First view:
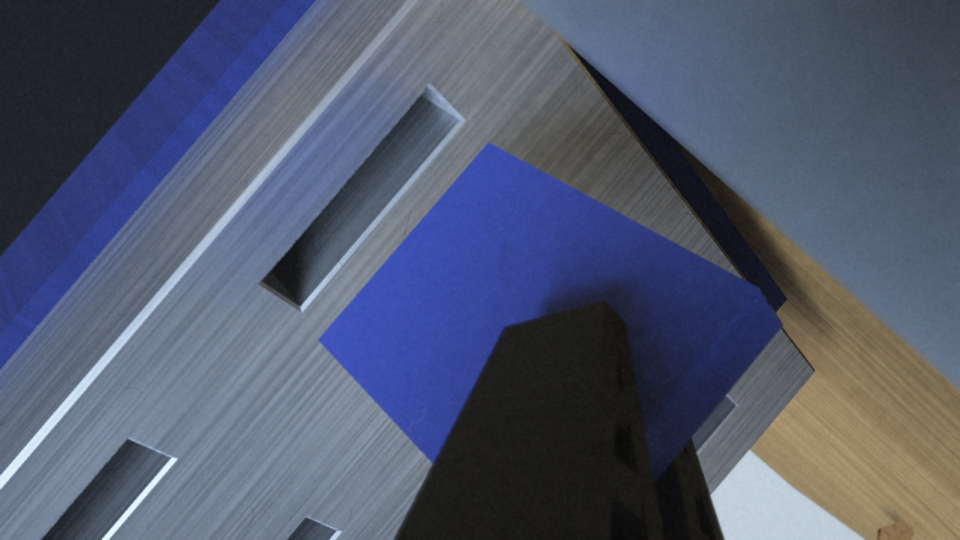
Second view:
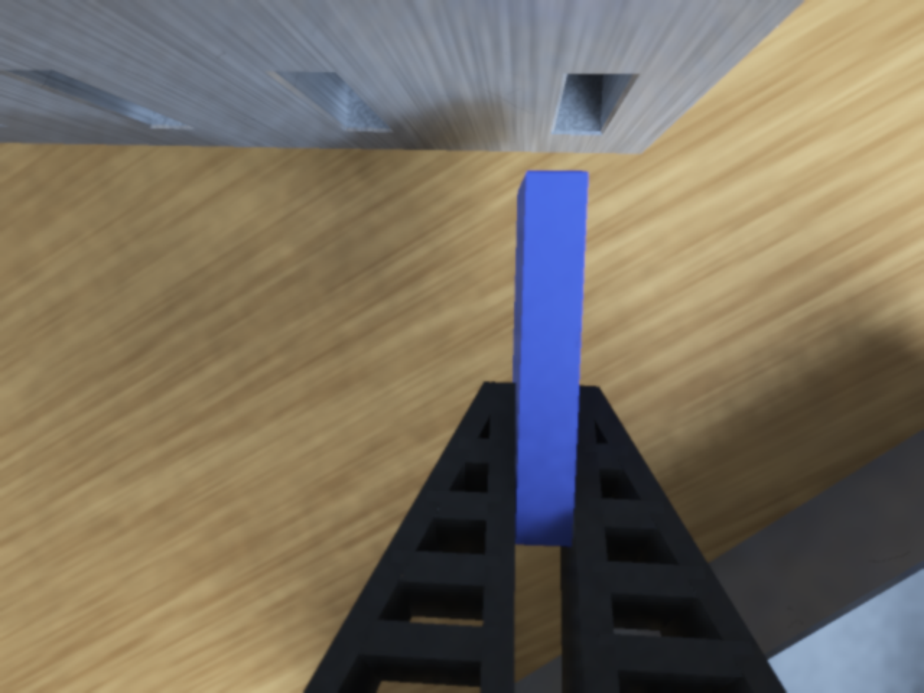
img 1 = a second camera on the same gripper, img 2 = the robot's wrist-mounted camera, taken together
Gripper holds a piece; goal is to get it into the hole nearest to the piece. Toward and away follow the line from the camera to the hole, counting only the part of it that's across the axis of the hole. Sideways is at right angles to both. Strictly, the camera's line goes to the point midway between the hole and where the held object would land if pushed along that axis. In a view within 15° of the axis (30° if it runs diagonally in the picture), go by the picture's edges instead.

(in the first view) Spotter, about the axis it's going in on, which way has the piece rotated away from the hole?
Clockwise
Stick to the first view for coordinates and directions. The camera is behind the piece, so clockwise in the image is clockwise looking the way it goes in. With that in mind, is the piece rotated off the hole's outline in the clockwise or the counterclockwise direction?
It's rotated off in the clockwise direction.
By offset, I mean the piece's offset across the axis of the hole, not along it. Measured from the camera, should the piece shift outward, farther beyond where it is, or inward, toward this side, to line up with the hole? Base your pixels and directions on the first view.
Inward
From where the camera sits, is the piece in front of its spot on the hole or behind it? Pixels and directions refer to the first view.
behind
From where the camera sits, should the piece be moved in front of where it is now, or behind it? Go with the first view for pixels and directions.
in front
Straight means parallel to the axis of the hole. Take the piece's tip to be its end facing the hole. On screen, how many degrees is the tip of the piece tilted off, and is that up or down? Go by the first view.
3°, down
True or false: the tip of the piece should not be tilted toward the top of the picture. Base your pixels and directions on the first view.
False
